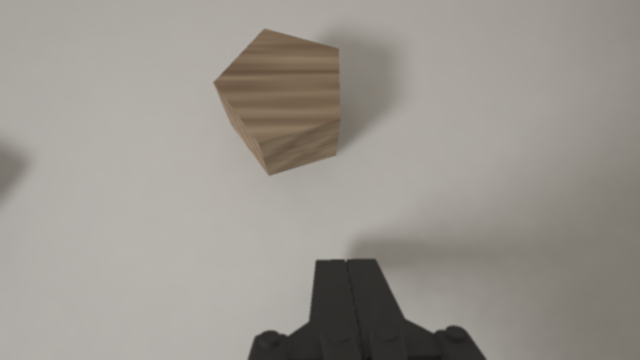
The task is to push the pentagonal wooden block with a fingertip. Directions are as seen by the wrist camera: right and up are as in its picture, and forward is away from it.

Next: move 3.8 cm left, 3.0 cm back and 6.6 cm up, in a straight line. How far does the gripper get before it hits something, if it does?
All the way

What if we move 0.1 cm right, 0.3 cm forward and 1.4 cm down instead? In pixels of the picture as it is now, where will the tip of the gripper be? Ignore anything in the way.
(348, 313)

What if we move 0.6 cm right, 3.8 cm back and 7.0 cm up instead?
(381, 11)

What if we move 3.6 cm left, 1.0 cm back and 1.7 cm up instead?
(227, 225)
